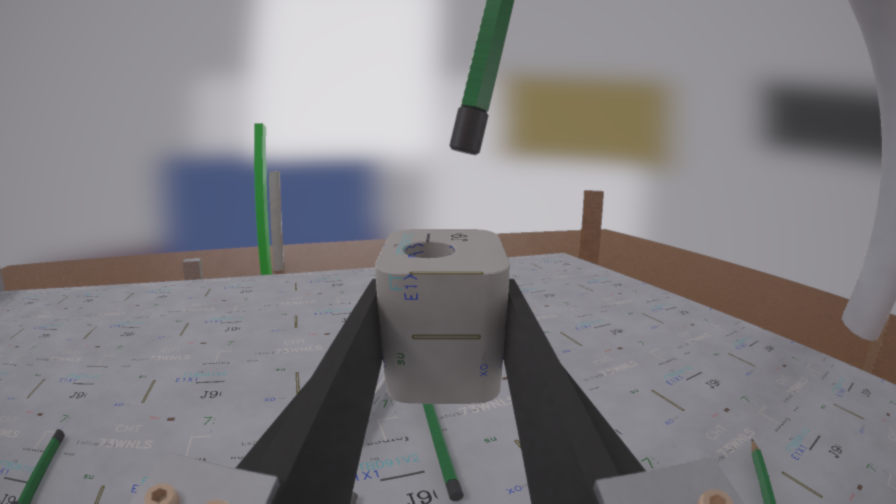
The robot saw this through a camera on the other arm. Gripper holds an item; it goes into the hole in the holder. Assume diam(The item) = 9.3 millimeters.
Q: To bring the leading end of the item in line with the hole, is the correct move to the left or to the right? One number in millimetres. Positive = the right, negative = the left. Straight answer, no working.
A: -9.9
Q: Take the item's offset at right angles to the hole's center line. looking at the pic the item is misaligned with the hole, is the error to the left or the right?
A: to the right
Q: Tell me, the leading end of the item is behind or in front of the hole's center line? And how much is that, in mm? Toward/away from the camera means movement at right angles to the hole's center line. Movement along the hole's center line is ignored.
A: 7.0 mm behind
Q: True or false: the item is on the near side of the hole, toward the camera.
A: False
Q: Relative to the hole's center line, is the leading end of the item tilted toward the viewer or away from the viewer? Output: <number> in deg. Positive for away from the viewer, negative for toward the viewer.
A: -7
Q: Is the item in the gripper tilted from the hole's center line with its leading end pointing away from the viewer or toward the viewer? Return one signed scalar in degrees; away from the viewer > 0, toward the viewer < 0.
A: -7
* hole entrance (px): (429,248)
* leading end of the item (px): (463,152)
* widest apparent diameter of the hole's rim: 52 px
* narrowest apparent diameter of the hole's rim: 17 px
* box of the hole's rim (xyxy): [403, 240, 455, 257]
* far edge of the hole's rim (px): (430,240)
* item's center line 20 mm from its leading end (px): (479,87)
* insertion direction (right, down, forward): [0.00, 0.94, 0.33]
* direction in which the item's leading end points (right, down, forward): [-0.23, 0.95, 0.20]
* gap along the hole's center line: 27.2 mm
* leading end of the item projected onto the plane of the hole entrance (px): (462,241)
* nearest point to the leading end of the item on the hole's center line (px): (428,154)
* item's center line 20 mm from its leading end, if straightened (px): (464,84)
